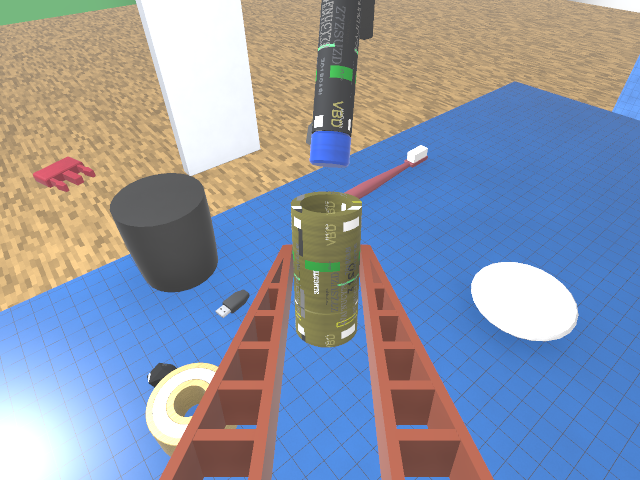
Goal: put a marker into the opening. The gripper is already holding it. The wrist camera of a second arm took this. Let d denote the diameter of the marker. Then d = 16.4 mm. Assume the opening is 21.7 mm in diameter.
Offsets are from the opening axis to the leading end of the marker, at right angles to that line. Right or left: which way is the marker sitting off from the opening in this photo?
right

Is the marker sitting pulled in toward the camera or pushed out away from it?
Pushed out away from the camera, 7.4 mm.

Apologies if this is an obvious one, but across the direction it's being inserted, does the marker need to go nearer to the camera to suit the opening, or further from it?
nearer

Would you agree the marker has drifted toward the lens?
No

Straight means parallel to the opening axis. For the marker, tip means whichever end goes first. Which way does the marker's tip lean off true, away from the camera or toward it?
Toward

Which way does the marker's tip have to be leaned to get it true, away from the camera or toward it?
Away

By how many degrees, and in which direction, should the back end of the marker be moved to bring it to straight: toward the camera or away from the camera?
22°, toward the camera

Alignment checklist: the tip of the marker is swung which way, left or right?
left
